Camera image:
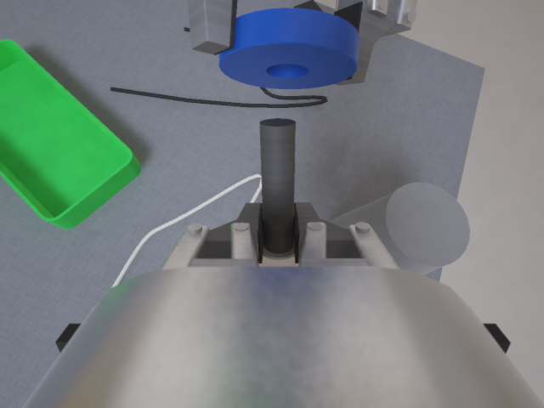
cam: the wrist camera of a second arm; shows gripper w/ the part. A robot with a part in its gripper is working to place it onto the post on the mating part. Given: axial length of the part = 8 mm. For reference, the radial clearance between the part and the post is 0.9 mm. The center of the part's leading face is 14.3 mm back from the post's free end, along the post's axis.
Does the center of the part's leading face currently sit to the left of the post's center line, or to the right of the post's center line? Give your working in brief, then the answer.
Leading end at [287, 71], post at [277, 122]
Gap along the axis ≈ 14.3 mm
Pushed straight on, it lands at [287, 118]
Its miss has a component of 9.5 px to the right
Scale that way ≈ 3.12 px/mm
Offset = 9.5 / 3.12 = 3.0 mm
Final answer: right

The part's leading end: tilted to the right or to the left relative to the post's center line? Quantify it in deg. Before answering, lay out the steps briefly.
Leading end at [287, 71]
10 mm back along its center line: [288, 37]
If it were straight, that would be at [287, 34]
The difference has a component of 1.1 px to the right
At about 3.37 px/mm, that's 1.1 / 3.37 = 0.3 mm
Its back end leans asin(0.3 / 10) = 2° that way, so its leading end points to the left
Final answer: 2° left

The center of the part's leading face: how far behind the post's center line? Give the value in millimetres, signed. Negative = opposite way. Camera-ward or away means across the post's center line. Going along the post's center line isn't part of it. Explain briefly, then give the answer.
Leading end at [287, 71], post at [277, 122]
Gap along the axis ≈ 14.3 mm
Pushed straight on, it lands at [287, 118]
Its miss has a component of 3.4 px away from the viewer
Scale that way ≈ 0.69 px/mm
Offset = 3.4 / 0.69 = 4.9 mm
Final answer: 4.9

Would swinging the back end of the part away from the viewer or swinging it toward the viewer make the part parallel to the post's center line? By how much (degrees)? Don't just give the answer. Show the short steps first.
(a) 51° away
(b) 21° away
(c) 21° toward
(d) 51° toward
If it were straight, the part would be seen about 86° from end-on
It's seen about 107° from end-on
Its back end leans 107 - 86 = 21° away from the viewer, so its leading end points toward the viewer
Final answer: c

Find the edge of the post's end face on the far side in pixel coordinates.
[277, 118]

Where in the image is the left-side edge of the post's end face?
[259, 122]

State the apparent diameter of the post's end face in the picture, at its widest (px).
36

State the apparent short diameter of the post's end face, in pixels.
8

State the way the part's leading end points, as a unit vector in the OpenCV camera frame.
[-0.03, 0.99, 0.10]

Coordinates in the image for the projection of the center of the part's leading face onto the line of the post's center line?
[277, 72]
